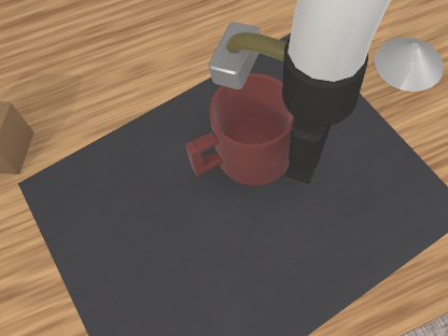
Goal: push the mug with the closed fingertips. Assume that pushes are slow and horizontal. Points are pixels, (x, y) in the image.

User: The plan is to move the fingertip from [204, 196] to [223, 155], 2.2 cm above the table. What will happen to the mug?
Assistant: It slides, and turns clockwise by about 25° (seen from above).
